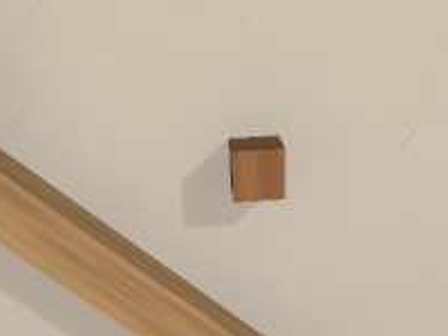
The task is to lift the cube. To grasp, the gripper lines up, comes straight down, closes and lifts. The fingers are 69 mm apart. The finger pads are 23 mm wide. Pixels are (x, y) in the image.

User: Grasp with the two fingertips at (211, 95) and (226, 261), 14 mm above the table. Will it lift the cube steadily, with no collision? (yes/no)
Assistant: yes
